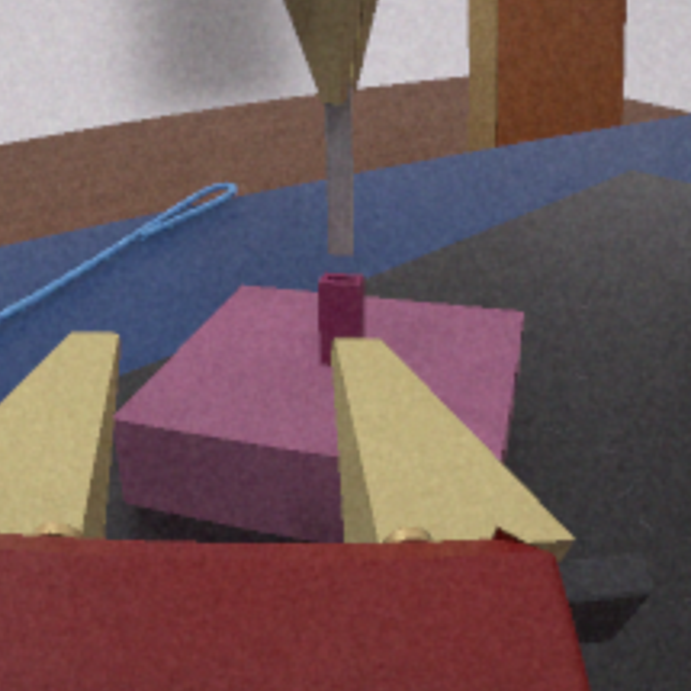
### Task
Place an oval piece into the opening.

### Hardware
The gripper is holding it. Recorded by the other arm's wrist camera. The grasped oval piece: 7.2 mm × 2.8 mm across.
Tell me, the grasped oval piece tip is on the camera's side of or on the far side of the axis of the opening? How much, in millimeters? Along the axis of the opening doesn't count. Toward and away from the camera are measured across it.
Hard to tell from this view: somewhere between 3.0 mm to the camera's side and 7.0 mm to the far side. I'd look again from closer, or from another side.

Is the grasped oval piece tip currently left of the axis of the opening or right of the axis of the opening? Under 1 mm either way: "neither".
neither

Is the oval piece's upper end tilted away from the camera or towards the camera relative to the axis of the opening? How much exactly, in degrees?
0.3 degrees towards

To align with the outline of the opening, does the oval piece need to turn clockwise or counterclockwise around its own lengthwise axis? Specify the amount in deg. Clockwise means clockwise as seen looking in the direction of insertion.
Unclear from this view: somewhere between 28.0 degrees clockwise and 28.0 degrees counterclockwise. I'd look again from closer, or from another side.

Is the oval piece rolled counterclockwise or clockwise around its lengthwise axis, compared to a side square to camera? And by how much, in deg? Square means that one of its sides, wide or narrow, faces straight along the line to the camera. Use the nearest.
Hard to tell from this view: somewhere between 45.0 degrees clockwise and 11.0 degrees counterclockwise. A closer look or another angle would help.

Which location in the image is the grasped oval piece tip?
(341, 253)

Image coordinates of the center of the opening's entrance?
(341, 278)

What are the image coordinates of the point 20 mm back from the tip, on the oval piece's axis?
(339, 181)

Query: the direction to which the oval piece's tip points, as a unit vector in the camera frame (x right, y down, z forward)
[0.06, 0.92, 0.38]

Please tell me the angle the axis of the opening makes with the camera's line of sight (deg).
68.0

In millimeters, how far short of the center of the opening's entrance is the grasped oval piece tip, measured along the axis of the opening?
7.0 mm

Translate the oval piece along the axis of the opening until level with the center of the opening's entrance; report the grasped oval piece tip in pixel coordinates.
(341, 277)

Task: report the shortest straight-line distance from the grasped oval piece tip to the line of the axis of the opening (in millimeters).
0.1
